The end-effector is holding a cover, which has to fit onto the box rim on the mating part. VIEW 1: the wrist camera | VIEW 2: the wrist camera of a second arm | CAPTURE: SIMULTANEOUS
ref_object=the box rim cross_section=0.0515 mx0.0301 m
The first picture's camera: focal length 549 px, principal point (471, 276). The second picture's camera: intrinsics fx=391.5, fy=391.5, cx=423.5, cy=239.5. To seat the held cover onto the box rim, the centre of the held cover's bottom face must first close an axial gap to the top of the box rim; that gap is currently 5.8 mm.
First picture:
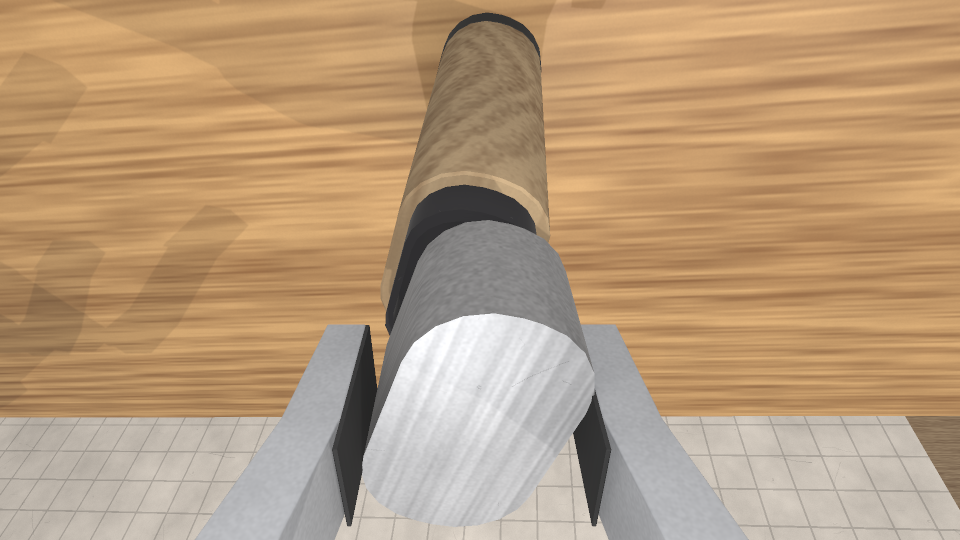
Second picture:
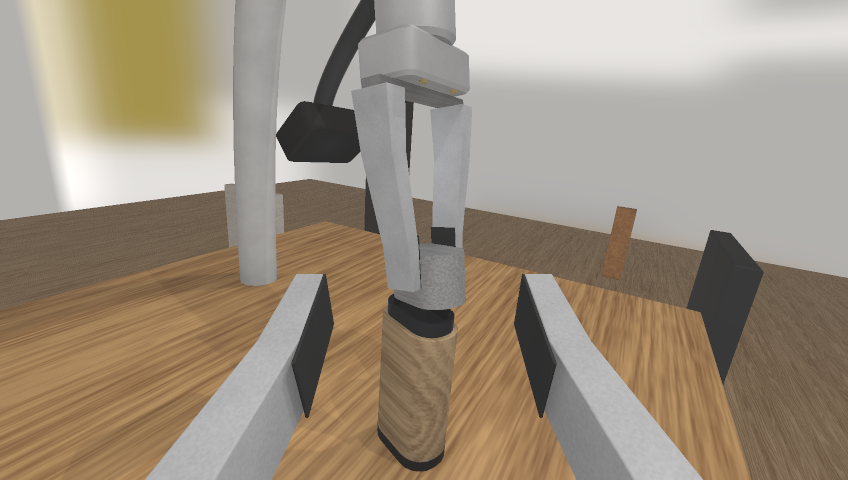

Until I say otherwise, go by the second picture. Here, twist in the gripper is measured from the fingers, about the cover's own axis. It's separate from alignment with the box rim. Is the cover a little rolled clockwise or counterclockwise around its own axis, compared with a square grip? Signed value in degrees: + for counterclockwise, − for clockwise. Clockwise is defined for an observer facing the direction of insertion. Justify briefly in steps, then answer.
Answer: Across its leading end, its midline runs from (407, 303) to (448, 293)
Square in the fingers, that would run from (413, 305) to (442, 291)
So it's rolled about 21° clockwise
Final answer: -21

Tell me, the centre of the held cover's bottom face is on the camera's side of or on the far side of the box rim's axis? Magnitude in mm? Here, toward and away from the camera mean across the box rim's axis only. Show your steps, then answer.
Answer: The second picture: leading end at (428, 298), box rim at (420, 306)
The first picture: leading end at (471, 325), box rim at (456, 296)
Let g be the gap along the axis, d the offset away from the second picture's camera, and s the offset to the right in the second picture
s ≈ 5.1 mm
In the second picture it looks 5.8 mm out along the axis: 0.89 g + 0.46 d = 5.8
In the first picture it looks 6.2 mm out along the axis: 0.71 g - 0.44 d + 0.54 s = 6.2
Solving: g = 5.8 mm, d = 1.5 mm
Final answer: far side, 1.5 mm

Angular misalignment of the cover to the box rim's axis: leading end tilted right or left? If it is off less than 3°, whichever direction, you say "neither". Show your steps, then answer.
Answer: Leading end at (428, 298)
30 mm back along its center line: (426, 254)
If it were straight, that would be at (432, 256)
The difference has a component of 5.8 px left
At about 1.54 px/mm, that's 5.8 / 1.54 = 3.8 mm
Its rear end leans asin(3.8 / 30) = 7° that way, so its leading end points right
Final answer: right

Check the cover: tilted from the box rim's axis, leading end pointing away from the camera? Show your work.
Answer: Leading end at (428, 298)
30 mm back along its center line: (426, 254)
If it were straight, that would be at (432, 256)
The difference has a component of 2.5 px away from the camera
At about 0.51 px/mm, that's 2.5 / 0.51 = 4.9 mm
Its rear end leans asin(4.9 / 30) = 9° that way, so its leading end points towards the camera
Final answer: no

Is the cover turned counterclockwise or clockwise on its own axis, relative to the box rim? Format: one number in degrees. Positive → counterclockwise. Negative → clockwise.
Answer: -4
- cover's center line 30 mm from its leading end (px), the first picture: (471, 421)
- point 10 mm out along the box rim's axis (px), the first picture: (452, 328)
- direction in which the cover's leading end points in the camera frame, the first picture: [0.00, -0.53, 0.85]
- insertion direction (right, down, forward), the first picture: [0.07, -0.68, 0.73]
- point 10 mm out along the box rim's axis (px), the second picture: (421, 292)
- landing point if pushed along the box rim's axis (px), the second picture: (428, 306)
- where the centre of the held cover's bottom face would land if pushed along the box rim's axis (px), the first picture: (473, 307)

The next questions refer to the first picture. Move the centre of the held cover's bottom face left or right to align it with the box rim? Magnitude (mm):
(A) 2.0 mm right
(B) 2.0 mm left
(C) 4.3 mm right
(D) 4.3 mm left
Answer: D
